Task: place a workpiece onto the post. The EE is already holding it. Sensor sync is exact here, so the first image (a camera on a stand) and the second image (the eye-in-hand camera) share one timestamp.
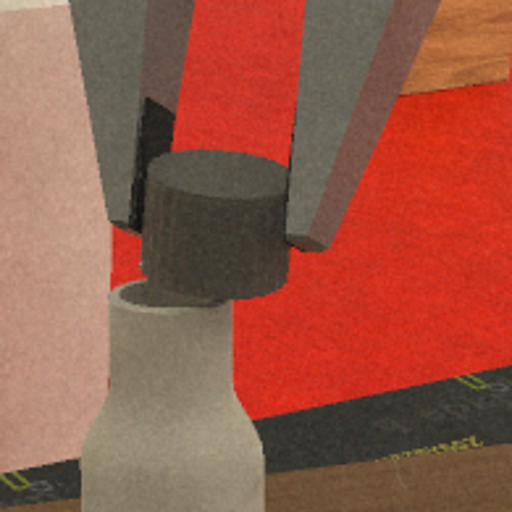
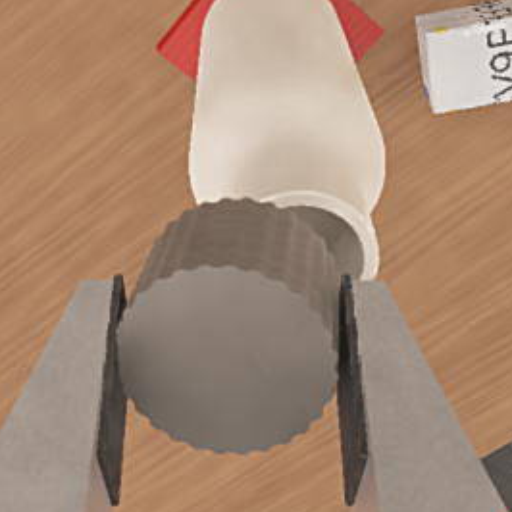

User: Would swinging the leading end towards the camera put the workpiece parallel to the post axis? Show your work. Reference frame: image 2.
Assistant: If it were straight, the workpiece would be seen about 33° from end-on
It's seen about 30° from end-on
Its tail end leans 33 - 30 = 3° towards the camera, so its leading end points away from the camera
So: Yes
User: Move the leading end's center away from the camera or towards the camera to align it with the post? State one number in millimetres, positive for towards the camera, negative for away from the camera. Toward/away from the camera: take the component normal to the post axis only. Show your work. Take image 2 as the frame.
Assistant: Image 2: leading end at (241, 285), post at (299, 263)
Image 1: leading end at (213, 272), post at (169, 293)
Let g be the gap along the axis, d the offset away from image 2's camera, and s the offset to the right in image 2
s ≈ -9.1 mm
In image 2 it looks 2.4 mm out along the axis: 0.53 g + 0.85 d + 0.05 s = 2.4
In image 1 it looks 4.1 mm out along the axis: 0.96 g + 0.27 d + 0.07 s = 4.1
Solving: g = 4.8 mm, d = 0.3 mm
So: +0.3
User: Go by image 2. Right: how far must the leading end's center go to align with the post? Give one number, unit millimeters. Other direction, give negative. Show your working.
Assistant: Leading end at (241, 285), post at (299, 263)
Gap along the axis ≈ 4.9 mm
Pushed straight on, it lands at (241, 268)
Its miss has a component of 58.1 px left
Scale that way ≈ 6.35 px/mm
Offset = 58.1 / 6.35 = 9.1 mm
So: +9.1
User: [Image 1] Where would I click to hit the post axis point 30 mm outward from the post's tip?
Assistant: (167, 148)
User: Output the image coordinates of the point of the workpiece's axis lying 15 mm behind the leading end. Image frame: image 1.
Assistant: (220, 201)
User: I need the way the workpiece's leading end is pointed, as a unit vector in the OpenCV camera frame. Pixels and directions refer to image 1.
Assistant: [-0.07, 0.92, 0.38]
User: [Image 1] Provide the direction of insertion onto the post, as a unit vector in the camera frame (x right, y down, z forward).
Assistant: [0.02, 0.96, 0.29]
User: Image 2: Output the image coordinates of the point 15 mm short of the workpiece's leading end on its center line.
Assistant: (229, 339)
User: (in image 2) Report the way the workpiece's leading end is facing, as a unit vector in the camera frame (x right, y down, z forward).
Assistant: [0.12, -0.42, 0.90]
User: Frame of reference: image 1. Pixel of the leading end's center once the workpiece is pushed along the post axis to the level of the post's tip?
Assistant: (213, 295)
